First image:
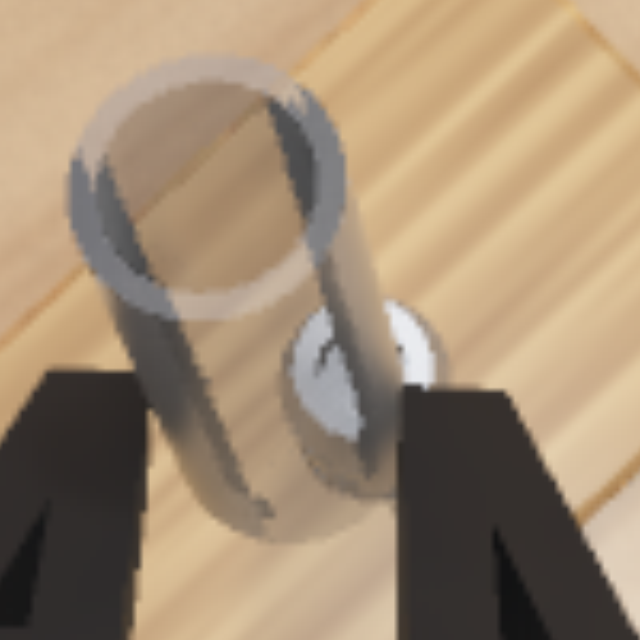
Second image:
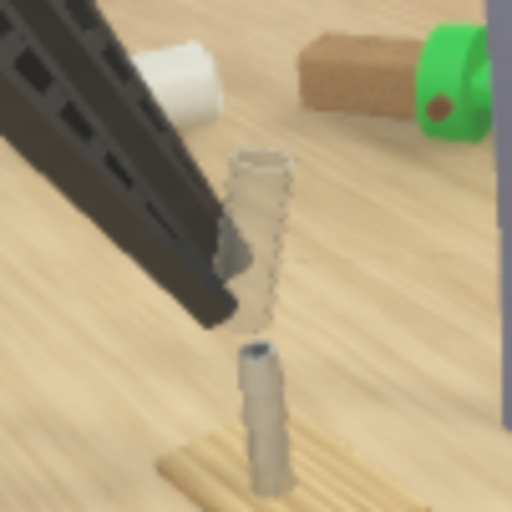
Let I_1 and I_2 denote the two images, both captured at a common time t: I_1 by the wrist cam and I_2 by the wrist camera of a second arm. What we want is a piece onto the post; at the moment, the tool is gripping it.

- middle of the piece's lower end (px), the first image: [293, 425]
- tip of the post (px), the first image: [362, 367]
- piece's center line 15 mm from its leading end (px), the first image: [252, 311]
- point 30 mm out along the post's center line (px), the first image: [343, 287]
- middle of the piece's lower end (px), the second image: [240, 319]
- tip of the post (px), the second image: [257, 349]
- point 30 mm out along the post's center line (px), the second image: [238, 186]
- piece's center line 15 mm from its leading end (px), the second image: [251, 238]
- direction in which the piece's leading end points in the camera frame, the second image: [-0.15, 0.93, 0.33]
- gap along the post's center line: 4 mm
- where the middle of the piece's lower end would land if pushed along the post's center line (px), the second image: [242, 341]
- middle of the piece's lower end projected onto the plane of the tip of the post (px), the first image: [297, 433]
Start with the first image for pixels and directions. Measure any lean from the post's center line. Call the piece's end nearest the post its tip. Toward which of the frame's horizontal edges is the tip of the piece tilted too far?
Toward the bottom edge
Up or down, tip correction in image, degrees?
Up 13°
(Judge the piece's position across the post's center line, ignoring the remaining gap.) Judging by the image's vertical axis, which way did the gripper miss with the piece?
Down
